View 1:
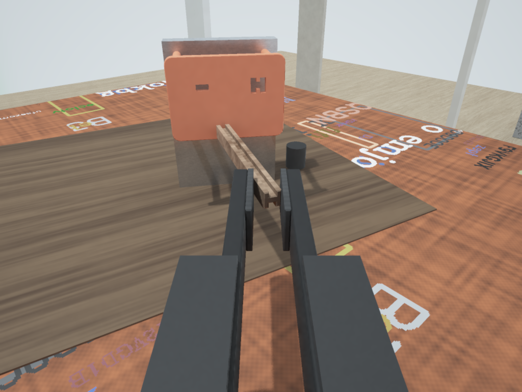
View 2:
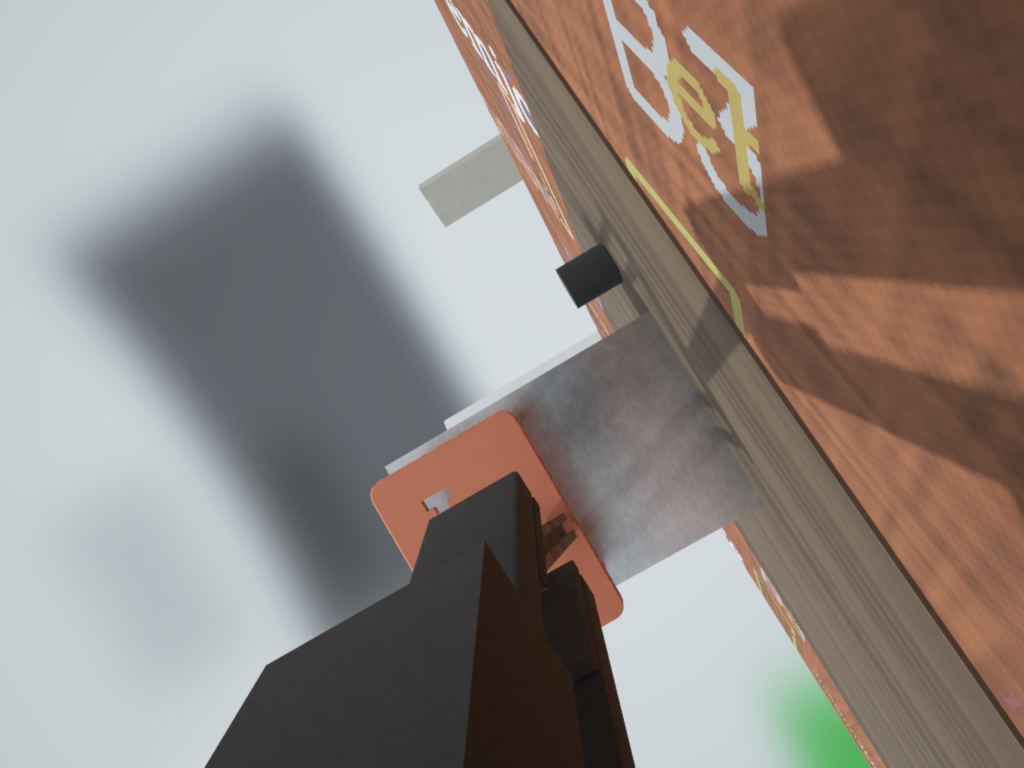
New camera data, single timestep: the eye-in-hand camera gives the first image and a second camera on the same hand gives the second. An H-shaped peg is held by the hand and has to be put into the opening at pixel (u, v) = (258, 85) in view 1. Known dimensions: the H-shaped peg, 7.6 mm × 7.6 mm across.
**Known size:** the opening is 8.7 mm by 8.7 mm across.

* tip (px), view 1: [222, 130]
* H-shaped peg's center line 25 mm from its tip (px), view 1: [233, 146]
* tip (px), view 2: [558, 530]
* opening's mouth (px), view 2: [442, 507]
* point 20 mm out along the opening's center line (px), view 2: [427, 523]
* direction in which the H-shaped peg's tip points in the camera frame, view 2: [0.17, 0.11, 0.98]
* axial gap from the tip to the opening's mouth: 0.7 mm
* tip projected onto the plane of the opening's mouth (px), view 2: [558, 530]
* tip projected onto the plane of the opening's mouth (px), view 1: [222, 130]
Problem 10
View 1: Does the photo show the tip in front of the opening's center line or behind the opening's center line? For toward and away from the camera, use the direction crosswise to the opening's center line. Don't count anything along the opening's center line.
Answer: behind
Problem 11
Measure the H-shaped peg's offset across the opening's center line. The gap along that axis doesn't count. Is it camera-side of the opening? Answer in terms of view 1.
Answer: No.
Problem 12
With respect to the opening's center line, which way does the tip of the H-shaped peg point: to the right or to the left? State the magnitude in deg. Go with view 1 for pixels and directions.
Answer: 9° left
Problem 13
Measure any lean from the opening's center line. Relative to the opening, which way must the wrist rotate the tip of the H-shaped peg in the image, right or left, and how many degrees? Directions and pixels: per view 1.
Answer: Right, 9 degrees
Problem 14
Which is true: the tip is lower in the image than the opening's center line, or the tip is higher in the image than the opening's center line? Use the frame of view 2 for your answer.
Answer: lower
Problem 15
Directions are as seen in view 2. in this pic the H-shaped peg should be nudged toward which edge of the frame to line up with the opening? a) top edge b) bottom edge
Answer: a
